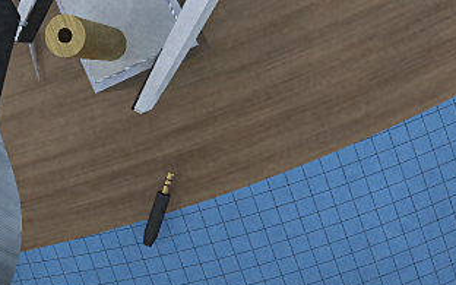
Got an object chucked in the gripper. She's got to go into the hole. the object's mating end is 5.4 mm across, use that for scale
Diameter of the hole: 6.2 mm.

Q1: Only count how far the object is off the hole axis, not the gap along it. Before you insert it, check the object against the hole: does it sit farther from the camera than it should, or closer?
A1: Closer

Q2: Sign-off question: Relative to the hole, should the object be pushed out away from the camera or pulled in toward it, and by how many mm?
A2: Out away from the camera, 4.6 mm

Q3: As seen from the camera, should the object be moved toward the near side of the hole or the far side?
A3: far

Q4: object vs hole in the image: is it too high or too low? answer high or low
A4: high

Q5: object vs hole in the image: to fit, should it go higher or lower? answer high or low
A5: low

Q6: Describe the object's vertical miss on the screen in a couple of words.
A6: Too far up
